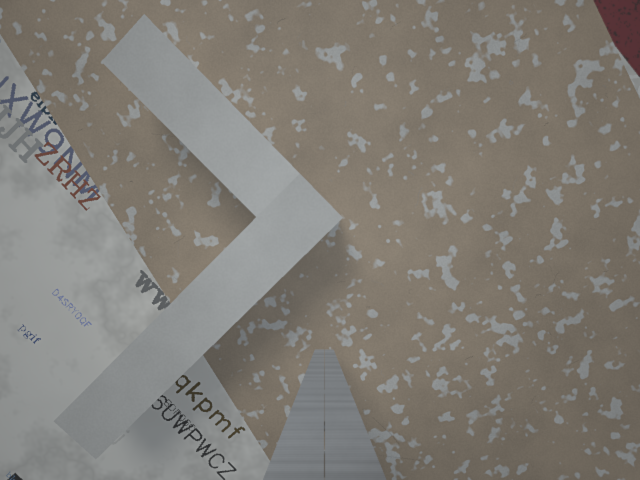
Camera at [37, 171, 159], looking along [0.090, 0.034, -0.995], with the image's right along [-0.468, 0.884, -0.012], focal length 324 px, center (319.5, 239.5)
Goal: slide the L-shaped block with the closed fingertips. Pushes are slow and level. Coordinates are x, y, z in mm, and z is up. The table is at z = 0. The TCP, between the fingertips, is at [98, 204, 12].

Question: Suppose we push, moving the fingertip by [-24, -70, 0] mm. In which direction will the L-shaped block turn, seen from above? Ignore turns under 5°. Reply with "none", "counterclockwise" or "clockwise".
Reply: none
